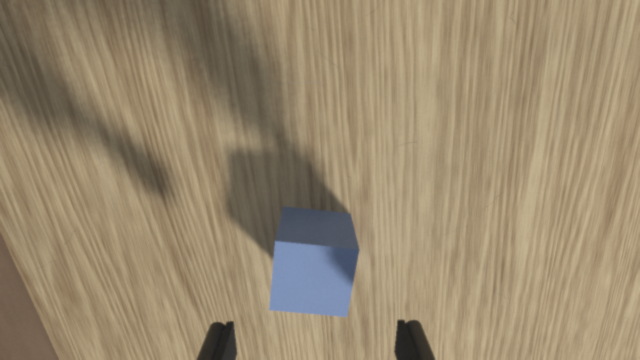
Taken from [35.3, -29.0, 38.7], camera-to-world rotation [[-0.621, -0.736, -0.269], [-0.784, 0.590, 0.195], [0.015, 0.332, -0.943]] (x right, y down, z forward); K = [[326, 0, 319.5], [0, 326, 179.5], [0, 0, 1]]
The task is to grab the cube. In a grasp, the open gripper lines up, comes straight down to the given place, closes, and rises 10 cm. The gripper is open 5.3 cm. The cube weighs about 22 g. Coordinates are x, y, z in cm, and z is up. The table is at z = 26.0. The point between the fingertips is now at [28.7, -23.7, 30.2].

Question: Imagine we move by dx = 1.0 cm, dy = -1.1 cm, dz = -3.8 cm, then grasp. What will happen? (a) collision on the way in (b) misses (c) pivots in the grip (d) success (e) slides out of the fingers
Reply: d
